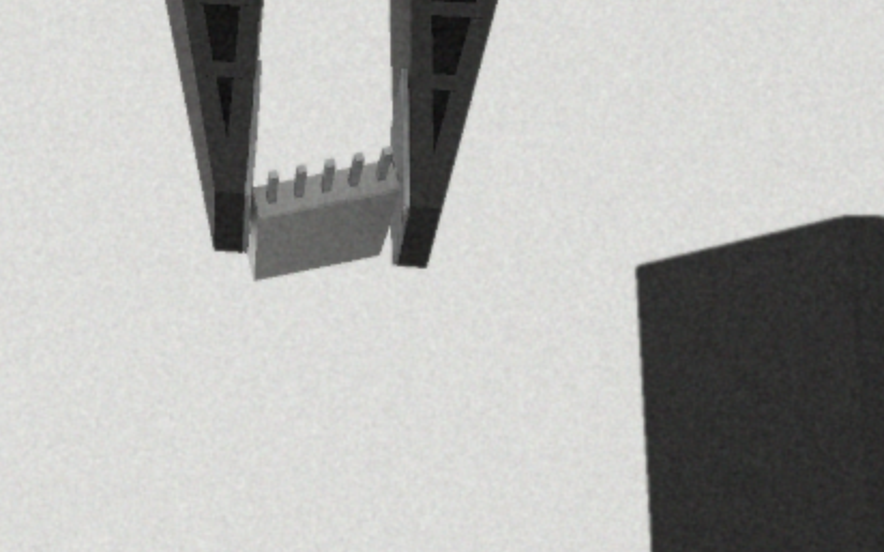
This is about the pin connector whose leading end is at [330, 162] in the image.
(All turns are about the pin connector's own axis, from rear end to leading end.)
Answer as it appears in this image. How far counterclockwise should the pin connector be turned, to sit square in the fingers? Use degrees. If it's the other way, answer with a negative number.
-17.5
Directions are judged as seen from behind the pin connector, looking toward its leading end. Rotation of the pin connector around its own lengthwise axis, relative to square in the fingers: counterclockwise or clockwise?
clockwise
